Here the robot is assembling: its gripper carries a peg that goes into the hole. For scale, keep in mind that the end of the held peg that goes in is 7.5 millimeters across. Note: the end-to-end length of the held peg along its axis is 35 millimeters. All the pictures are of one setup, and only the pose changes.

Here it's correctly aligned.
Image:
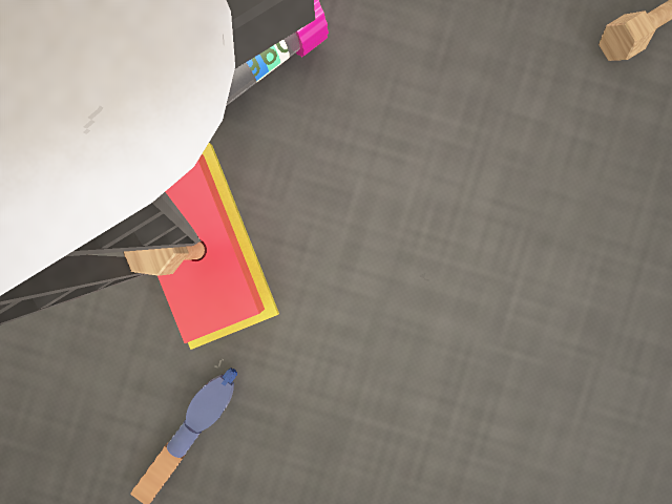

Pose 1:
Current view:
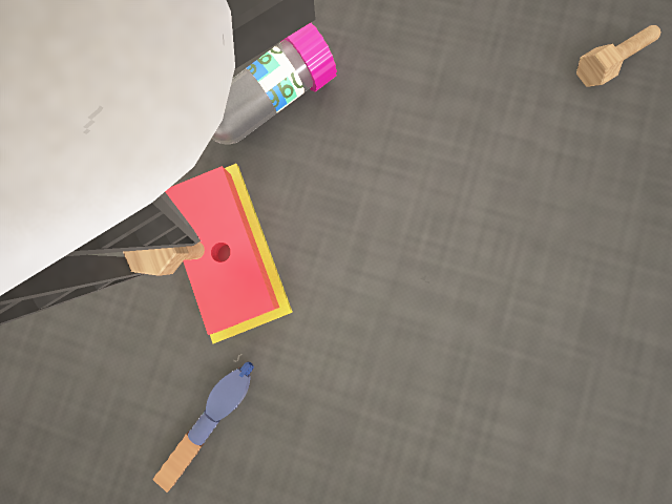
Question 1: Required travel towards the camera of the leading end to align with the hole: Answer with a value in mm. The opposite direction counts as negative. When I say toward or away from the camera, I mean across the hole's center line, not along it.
+1.4
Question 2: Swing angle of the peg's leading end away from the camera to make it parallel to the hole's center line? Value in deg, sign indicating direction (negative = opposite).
-5
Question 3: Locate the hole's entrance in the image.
(220, 252)
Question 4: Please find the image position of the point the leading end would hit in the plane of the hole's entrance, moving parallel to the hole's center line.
(216, 255)
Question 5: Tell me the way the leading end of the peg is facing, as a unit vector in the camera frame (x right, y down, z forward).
[0.00, 0.00, 1.00]

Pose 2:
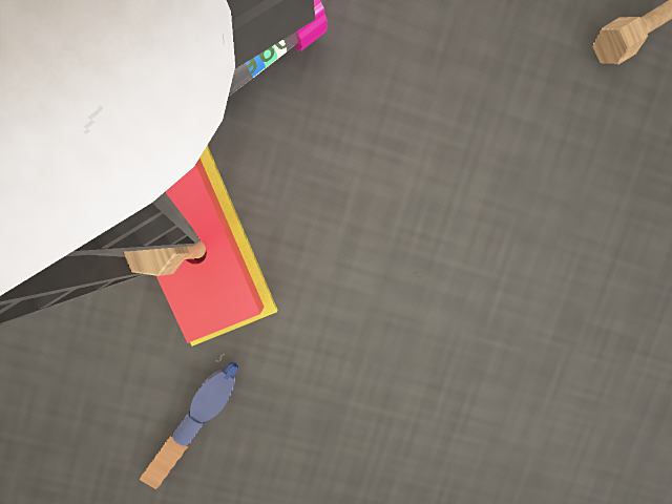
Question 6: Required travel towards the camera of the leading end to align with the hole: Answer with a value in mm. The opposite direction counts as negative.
-1.3
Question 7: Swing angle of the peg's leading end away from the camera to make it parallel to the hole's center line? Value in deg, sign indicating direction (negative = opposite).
+3
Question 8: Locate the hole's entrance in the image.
(194, 252)
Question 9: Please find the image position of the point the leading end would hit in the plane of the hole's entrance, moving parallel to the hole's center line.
(196, 248)
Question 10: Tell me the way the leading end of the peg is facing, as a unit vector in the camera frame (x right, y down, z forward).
[0.01, -0.02, 1.00]

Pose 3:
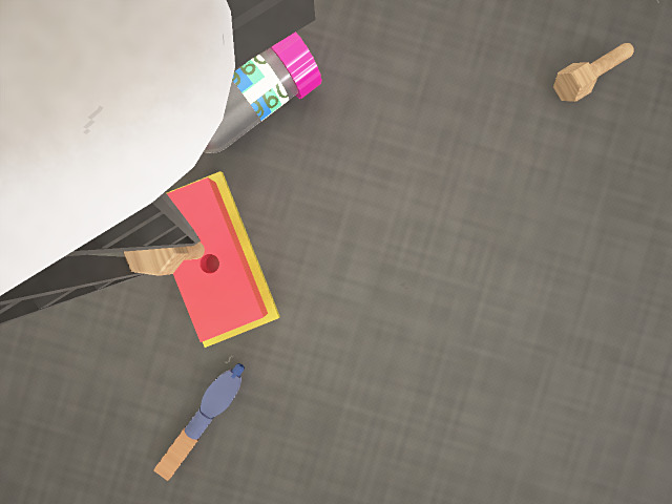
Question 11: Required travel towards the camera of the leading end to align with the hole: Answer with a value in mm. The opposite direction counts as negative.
-4.1
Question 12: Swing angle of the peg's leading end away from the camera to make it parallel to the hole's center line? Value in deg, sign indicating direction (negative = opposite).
0
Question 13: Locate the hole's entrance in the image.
(209, 263)
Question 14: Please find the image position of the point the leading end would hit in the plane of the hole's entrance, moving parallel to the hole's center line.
(217, 250)
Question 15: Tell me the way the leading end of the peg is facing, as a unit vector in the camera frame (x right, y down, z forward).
[0.00, 0.00, 1.00]

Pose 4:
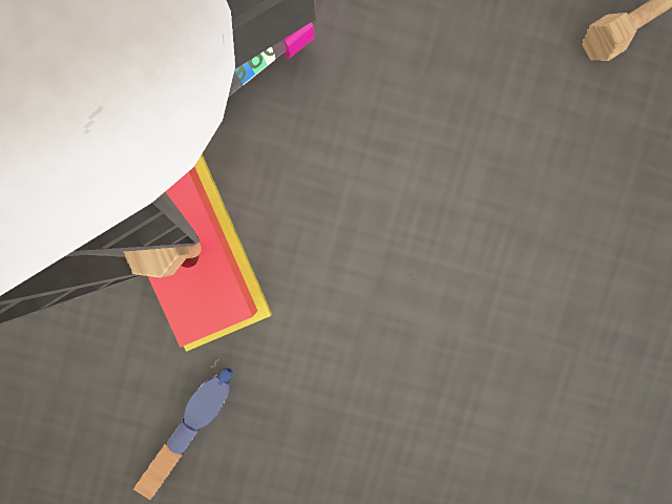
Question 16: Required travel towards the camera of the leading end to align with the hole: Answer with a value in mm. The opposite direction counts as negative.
-3.1
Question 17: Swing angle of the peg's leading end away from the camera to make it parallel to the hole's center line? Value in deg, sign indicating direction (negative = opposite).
-1
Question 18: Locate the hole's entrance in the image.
(187, 256)
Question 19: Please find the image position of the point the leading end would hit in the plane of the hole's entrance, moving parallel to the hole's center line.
(193, 248)
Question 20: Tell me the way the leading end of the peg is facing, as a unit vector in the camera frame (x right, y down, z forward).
[-0.05, -0.04, 1.00]

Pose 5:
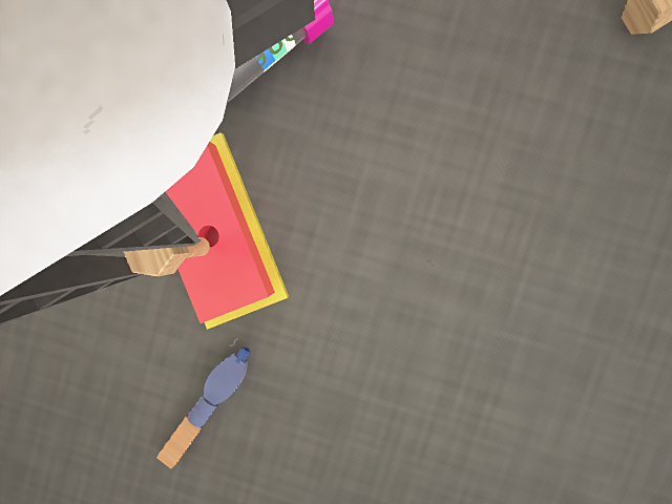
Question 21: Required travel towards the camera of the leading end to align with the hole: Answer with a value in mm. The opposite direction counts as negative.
-0.4
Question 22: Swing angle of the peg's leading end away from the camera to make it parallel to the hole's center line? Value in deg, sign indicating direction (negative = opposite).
0
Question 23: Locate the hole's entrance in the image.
(208, 236)
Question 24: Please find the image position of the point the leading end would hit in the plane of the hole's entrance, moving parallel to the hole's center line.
(209, 245)
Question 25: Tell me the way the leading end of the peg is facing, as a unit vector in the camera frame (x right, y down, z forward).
[0.07, -0.05, 1.00]

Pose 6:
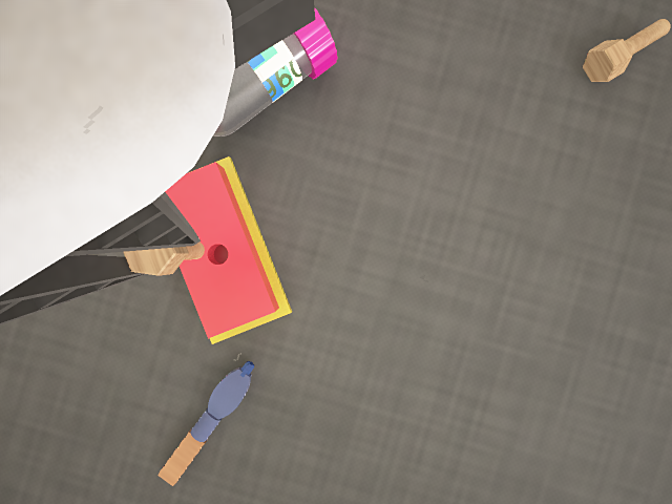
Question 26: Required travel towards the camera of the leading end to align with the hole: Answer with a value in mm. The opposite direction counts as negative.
+3.8
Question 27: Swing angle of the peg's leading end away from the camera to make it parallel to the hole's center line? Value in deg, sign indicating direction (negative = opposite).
0
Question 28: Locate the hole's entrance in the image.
(217, 254)
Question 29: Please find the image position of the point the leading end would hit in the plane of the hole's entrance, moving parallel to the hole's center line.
(209, 250)
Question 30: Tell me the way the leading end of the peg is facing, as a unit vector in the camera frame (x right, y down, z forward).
[0.00, 0.00, 1.00]

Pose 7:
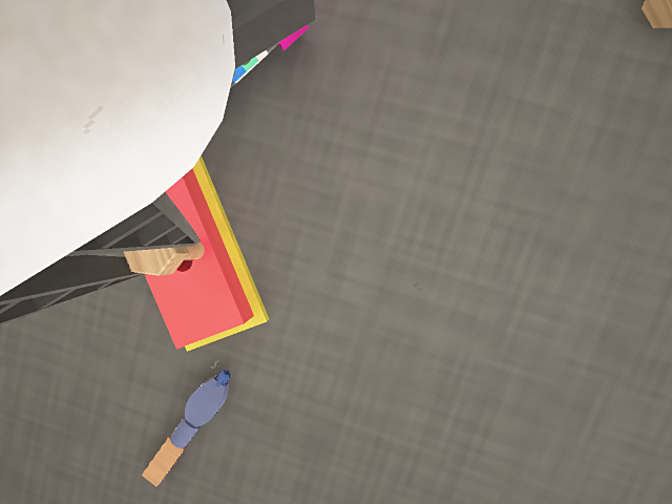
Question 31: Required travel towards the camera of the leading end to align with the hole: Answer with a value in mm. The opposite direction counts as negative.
-7.4
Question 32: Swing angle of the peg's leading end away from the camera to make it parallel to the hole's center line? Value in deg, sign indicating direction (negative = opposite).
-8
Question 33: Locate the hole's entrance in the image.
(181, 260)
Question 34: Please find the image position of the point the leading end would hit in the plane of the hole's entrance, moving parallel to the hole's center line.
(196, 249)
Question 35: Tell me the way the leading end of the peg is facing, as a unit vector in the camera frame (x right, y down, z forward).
[0.00, 0.00, 1.00]
